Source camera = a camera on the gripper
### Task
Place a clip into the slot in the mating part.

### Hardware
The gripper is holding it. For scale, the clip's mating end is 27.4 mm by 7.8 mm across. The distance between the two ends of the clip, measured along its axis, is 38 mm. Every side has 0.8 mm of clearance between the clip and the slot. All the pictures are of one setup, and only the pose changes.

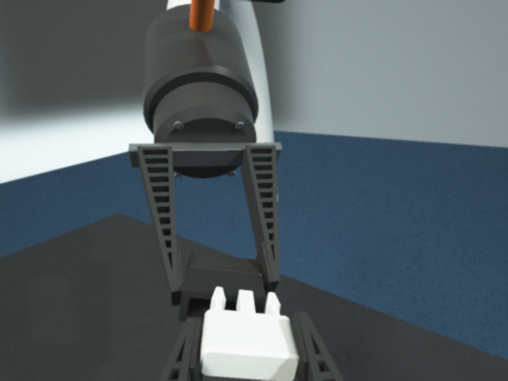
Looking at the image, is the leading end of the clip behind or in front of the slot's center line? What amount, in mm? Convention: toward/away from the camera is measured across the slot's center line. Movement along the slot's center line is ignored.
In front, 6.0 mm

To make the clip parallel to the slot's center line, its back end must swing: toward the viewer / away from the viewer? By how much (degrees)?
Away, 4°

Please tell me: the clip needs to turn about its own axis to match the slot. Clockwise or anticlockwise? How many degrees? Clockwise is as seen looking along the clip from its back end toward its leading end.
0°
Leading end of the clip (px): (244,298)
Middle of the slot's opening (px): (222,310)
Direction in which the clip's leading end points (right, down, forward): [-0.07, -0.27, 0.96]
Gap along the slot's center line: 0.5 mm

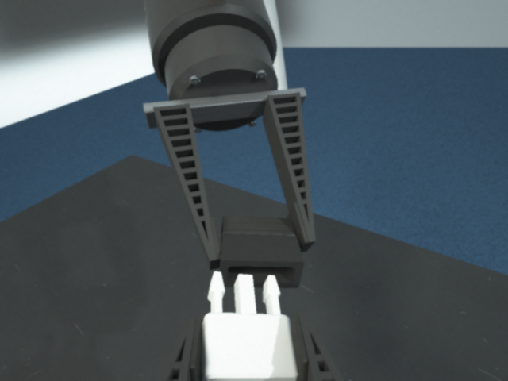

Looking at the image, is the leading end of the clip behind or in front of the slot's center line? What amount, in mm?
In front, 6.3 mm

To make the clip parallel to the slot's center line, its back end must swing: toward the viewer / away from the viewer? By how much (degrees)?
Toward, 13°

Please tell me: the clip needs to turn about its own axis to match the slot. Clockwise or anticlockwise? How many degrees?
Anticlockwise, 9°
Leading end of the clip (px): (243,279)
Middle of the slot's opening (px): (261,274)
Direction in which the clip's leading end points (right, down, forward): [-0.09, -0.70, 0.71]
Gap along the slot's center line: 7.8 mm

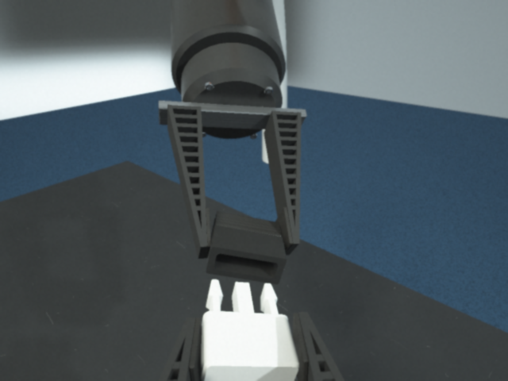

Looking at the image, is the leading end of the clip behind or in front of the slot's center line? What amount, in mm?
In front, 3.5 mm

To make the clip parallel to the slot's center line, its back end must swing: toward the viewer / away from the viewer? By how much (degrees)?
Toward, 1°

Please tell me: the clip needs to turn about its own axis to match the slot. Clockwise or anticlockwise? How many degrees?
Clockwise, 1°
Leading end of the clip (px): (240,289)
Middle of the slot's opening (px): (246,266)
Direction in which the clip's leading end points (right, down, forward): [-0.13, -0.47, 0.87]
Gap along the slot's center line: 18.6 mm

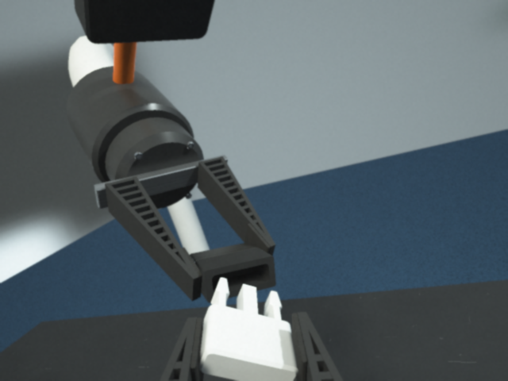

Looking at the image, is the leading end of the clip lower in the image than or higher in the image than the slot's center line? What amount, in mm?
Higher, 2.0 mm

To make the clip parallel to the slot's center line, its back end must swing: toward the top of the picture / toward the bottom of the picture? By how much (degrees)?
Up, 18°

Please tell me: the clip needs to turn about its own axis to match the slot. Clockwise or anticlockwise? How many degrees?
Anticlockwise, 21°
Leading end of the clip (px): (246,292)
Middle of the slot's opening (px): (241,278)
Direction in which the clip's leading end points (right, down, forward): [-0.04, -0.39, 0.92]
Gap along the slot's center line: 21.1 mm

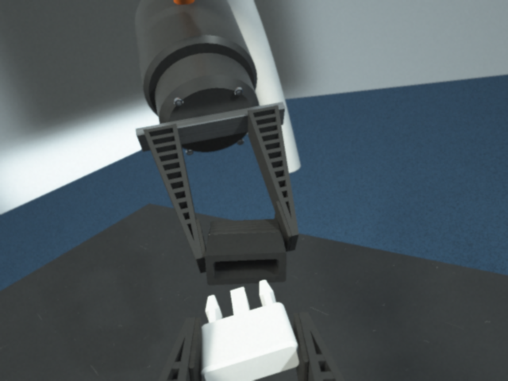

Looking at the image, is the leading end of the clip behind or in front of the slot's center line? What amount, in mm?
Behind, 5.0 mm

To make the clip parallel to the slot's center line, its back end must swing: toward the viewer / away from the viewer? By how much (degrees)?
Away, 4°

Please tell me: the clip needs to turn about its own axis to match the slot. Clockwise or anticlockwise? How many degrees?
Clockwise, 12°
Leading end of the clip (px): (239,295)
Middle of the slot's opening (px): (246,269)
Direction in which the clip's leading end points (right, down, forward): [-0.15, -0.32, 0.93]
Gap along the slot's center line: 11.3 mm

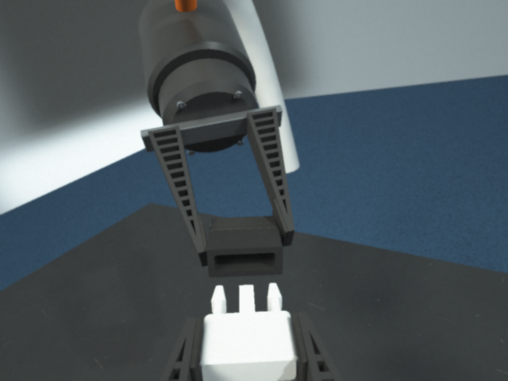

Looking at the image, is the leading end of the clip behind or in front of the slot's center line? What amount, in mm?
0.0 mm

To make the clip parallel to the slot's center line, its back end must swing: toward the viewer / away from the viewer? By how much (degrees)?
0°

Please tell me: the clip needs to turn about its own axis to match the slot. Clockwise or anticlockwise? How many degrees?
0°
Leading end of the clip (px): (246,292)
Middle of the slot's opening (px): (245,262)
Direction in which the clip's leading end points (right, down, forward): [-0.04, -0.39, 0.92]
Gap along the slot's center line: 21.3 mm

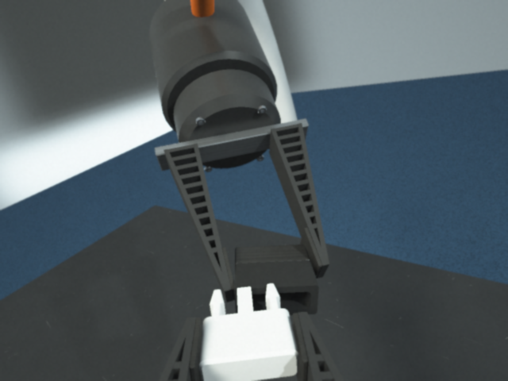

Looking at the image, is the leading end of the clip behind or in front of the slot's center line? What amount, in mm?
In front, 6.1 mm

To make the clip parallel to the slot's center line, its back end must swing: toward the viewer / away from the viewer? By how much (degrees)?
Away, 4°

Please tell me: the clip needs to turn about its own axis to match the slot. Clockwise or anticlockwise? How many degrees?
Clockwise, 3°
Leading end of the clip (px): (244,294)
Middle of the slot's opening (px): (276,301)
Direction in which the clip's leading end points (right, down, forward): [-0.07, -0.34, 0.94]
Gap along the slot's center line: 0.8 mm

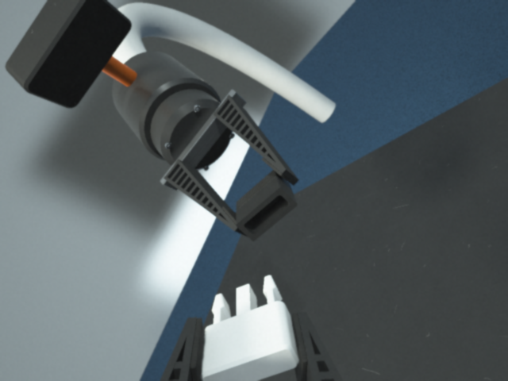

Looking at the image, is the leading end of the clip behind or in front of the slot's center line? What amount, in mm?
Behind, 1.1 mm

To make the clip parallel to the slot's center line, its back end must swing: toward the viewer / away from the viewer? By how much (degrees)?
0°

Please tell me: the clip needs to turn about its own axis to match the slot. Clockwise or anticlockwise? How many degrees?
Anticlockwise, 20°
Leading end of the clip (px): (246,292)
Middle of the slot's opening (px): (266,215)
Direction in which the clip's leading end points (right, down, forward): [-0.04, -0.39, 0.92]
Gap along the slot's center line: 64.2 mm
